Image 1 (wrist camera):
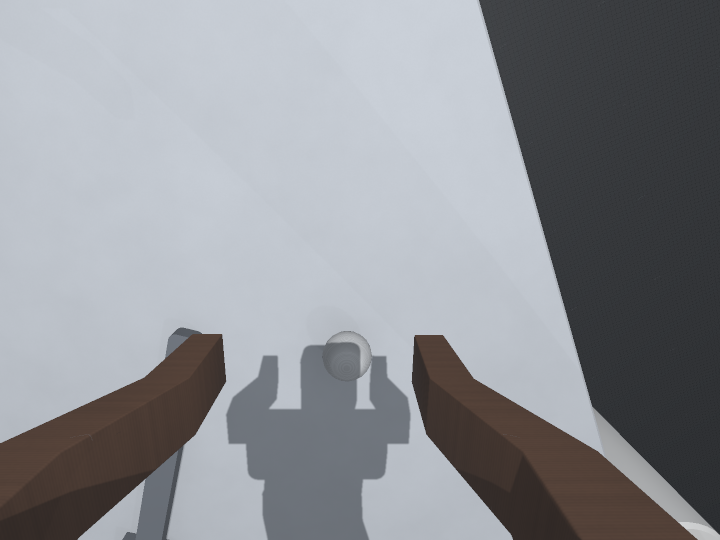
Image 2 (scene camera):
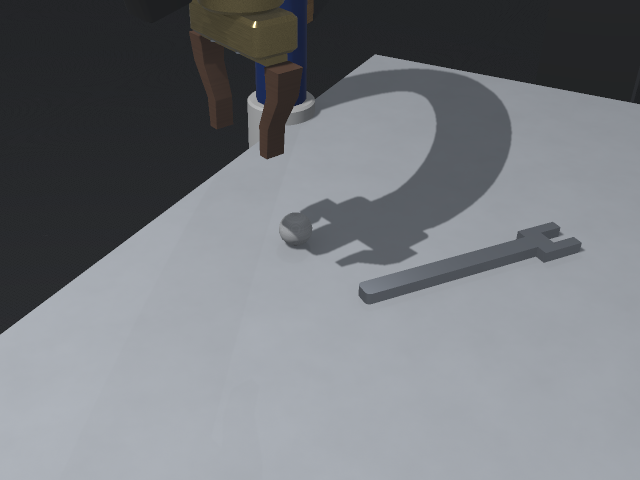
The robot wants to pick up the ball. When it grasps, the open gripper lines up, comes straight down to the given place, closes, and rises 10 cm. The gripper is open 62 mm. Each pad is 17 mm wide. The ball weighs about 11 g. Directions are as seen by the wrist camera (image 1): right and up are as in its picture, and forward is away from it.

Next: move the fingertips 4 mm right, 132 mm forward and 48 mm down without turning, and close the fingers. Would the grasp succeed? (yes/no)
no

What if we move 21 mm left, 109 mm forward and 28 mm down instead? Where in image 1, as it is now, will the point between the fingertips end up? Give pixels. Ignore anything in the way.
(304, 363)

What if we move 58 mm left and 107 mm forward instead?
(241, 318)
